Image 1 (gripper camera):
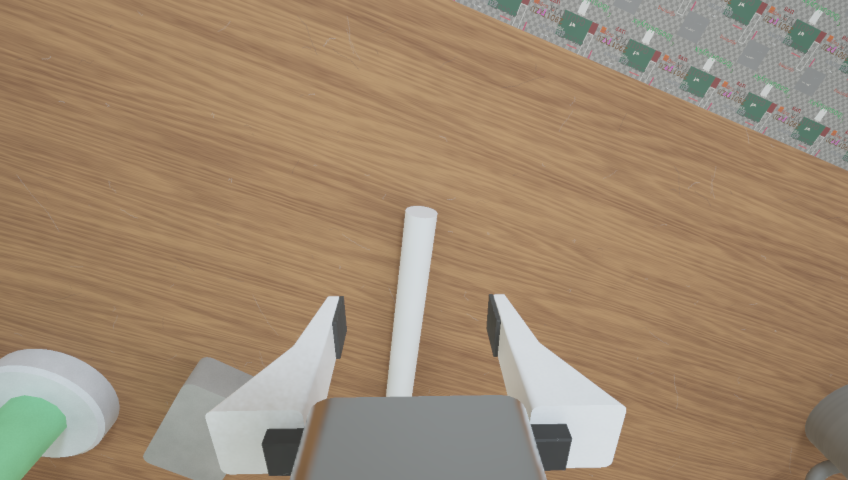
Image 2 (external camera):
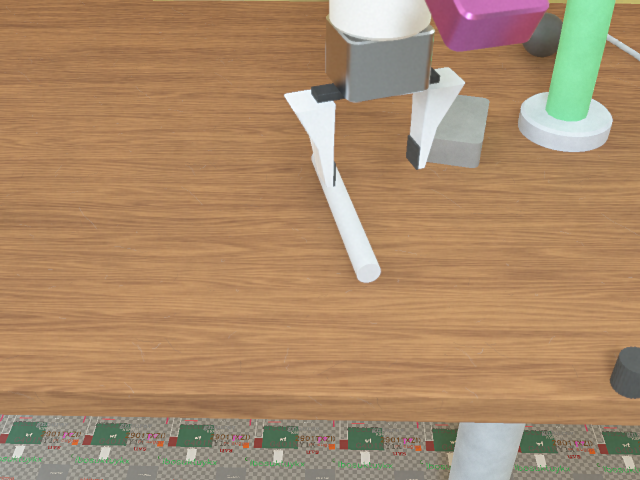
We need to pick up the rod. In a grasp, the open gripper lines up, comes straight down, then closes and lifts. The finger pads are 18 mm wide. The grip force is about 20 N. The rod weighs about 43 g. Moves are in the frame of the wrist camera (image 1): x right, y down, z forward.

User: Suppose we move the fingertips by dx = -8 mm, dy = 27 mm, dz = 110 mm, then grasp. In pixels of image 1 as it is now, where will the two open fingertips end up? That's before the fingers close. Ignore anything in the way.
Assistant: (362, 324) and (451, 323)

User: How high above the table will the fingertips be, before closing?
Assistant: 6 mm

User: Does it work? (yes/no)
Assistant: yes
